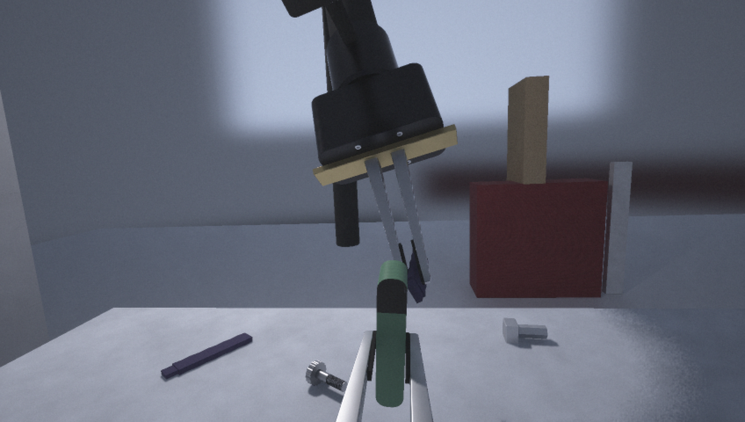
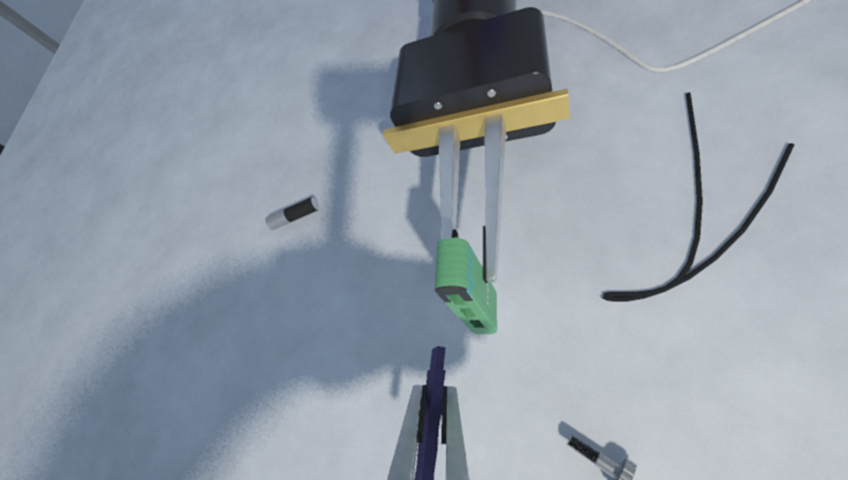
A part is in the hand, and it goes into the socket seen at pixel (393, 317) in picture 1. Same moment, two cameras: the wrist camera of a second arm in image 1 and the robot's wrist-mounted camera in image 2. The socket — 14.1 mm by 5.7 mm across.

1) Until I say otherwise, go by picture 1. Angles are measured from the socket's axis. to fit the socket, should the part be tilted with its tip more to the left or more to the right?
right
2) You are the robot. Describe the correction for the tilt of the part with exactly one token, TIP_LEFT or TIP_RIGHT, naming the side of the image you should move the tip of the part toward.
TIP_RIGHT
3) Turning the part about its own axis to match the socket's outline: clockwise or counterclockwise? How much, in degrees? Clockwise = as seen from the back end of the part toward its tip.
33° counterclockwise
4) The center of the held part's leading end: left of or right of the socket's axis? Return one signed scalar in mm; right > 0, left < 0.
+12.6
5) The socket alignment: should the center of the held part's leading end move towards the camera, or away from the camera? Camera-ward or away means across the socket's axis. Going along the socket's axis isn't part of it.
Away
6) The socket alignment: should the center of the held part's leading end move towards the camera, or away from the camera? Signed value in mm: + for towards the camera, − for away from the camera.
-5.2
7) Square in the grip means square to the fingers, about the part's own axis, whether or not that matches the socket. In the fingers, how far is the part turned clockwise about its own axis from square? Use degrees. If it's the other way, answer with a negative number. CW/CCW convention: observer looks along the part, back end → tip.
+14
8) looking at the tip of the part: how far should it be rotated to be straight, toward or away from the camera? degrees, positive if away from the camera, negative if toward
+3°
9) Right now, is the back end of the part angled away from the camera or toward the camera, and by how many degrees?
Away from the camera, 3 degrees
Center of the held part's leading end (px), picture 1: (414, 294)
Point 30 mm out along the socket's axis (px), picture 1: (395, 292)
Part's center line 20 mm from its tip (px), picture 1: (416, 282)
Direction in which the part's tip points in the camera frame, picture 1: [-0.18, 0.19, -0.96]
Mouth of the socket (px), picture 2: (467, 313)
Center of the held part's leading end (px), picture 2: (438, 347)
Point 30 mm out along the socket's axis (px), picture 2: (466, 375)
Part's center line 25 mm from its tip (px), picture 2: (432, 403)
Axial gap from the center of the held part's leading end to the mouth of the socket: 18.5 mm
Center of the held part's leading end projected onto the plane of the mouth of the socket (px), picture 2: (440, 310)
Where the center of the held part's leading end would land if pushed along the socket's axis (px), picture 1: (415, 310)
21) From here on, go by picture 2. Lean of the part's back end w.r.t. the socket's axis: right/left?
Left
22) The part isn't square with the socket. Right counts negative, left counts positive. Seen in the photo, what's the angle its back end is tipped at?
4°
